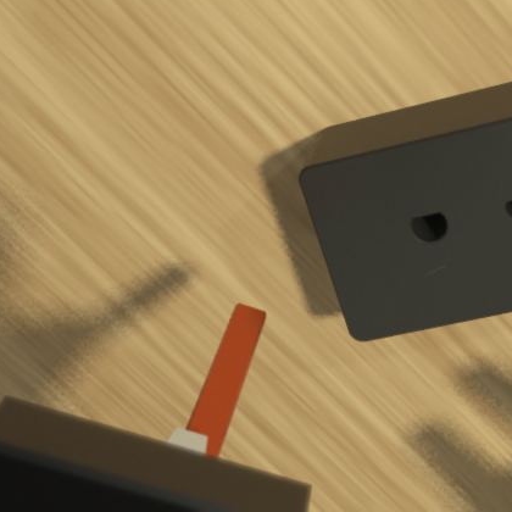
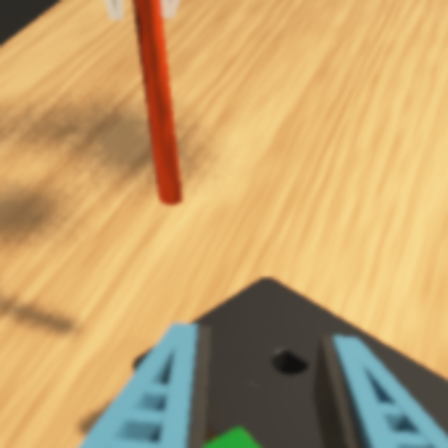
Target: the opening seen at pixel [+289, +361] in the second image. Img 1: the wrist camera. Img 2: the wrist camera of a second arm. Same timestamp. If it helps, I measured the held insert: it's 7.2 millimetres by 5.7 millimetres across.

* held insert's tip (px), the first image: (249, 313)
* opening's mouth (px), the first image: (429, 226)
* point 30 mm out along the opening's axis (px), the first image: (421, 283)
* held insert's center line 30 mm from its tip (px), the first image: (217, 400)
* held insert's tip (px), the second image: (173, 197)
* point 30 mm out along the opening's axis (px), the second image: (294, 255)
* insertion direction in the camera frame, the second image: [0.03, 0.82, 0.57]
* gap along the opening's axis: 27 mm
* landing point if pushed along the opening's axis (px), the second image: (177, 287)
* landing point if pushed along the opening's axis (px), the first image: (275, 259)

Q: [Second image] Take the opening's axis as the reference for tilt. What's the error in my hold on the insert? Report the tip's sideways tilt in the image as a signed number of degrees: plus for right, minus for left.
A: 2.9°

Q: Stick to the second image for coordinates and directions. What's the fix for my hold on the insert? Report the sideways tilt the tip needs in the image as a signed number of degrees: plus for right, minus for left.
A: -2.9°

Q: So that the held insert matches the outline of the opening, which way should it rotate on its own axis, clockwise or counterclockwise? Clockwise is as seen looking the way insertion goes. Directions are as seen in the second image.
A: counterclockwise

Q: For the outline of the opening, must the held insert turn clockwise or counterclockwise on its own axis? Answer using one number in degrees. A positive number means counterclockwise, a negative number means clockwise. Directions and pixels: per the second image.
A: 34.7

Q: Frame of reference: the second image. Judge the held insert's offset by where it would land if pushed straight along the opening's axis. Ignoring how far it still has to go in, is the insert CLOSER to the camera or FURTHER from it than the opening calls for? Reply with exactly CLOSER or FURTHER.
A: FURTHER

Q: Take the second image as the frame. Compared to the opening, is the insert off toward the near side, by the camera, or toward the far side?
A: Toward the far side, 27 mm.

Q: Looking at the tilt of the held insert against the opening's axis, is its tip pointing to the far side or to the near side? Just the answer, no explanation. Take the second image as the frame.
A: far side

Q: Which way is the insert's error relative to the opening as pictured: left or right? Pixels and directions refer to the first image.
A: Left

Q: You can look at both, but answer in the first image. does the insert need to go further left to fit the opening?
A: no

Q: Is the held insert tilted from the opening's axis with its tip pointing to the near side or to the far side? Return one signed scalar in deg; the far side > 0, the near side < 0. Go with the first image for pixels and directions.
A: -3.5
